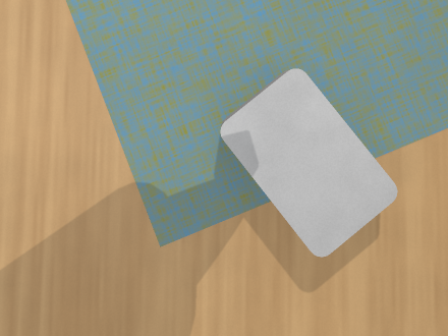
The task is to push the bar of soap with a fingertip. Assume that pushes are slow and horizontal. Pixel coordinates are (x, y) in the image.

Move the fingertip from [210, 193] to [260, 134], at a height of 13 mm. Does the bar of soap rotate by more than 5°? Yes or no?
Yes
